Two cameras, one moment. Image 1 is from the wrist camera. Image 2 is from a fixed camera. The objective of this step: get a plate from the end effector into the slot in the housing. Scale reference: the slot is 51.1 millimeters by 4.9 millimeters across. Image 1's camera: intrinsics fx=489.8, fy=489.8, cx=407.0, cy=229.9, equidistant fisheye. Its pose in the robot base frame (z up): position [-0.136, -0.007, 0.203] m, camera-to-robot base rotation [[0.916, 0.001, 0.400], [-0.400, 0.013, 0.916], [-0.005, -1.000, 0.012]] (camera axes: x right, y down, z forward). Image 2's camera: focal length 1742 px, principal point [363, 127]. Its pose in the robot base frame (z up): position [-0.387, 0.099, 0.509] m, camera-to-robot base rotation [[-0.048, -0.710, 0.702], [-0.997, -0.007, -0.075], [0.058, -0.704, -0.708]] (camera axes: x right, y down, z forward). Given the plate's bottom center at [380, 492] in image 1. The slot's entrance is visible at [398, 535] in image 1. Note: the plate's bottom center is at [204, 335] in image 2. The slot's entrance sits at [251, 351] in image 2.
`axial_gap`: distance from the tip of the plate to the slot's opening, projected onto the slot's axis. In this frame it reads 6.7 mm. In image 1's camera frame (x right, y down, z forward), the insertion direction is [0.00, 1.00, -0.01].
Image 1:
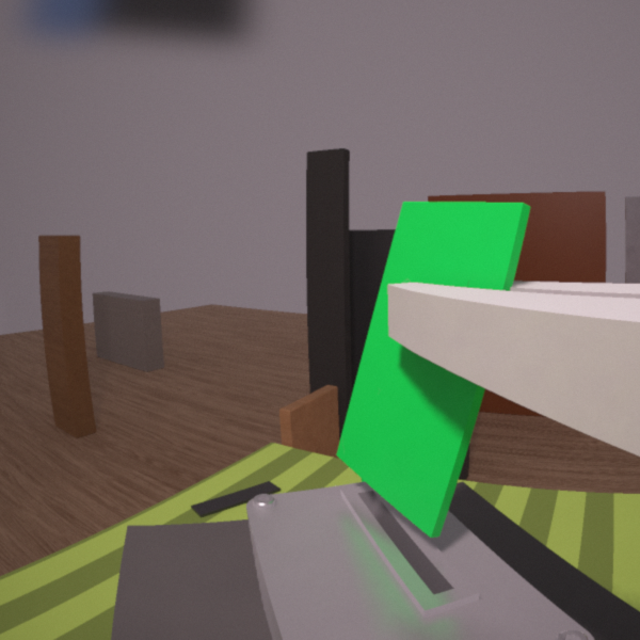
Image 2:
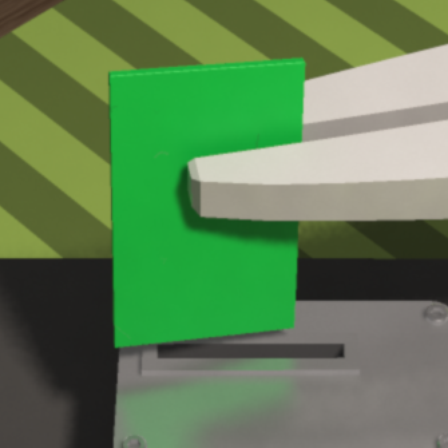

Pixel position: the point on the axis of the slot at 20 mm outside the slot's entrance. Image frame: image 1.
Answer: [397, 469]
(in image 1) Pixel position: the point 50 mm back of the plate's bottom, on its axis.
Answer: [428, 320]
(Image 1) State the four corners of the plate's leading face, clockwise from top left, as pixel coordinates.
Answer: [336, 455], [343, 455], [439, 536], [430, 538]
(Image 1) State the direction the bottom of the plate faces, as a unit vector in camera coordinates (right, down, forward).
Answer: [-0.25, 0.96, -0.11]
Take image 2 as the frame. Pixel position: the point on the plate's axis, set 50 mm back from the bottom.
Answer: [206, 176]
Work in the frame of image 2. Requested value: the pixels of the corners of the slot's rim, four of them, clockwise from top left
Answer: [157, 344], [344, 343], [344, 358], [156, 358]
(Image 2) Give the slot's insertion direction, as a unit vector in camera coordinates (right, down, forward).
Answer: [-0.06, 0.70, 0.71]
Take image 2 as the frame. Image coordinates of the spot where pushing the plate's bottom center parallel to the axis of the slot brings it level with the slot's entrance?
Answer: [205, 350]
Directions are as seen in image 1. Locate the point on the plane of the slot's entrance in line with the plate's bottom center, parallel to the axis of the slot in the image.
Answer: [381, 512]
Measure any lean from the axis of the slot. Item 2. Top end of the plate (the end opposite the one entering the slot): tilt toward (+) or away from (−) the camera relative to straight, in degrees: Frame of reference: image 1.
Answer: -5.3°
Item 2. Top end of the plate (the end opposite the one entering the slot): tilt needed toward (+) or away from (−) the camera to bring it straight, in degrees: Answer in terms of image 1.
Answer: 5.3°
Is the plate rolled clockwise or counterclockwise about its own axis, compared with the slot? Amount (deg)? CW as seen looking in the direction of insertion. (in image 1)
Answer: Counterclockwise, 11.1°
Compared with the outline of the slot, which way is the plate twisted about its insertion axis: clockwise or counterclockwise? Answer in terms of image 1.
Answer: It's twisted counterclockwise.
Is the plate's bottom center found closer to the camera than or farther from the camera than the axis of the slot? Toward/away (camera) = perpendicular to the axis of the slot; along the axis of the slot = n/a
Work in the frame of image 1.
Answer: Farther
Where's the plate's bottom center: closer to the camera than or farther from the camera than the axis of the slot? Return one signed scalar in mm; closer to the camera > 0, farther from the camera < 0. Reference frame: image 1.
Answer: -11.8
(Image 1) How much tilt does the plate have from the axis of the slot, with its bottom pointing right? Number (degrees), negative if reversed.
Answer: -15.2
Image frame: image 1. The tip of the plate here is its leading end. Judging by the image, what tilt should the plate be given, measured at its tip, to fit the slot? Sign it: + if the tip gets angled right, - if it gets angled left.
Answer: 15.2°
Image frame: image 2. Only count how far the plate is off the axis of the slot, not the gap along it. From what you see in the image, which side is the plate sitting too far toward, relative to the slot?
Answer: The left
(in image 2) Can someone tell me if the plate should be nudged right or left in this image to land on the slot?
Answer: It should be nudged right.
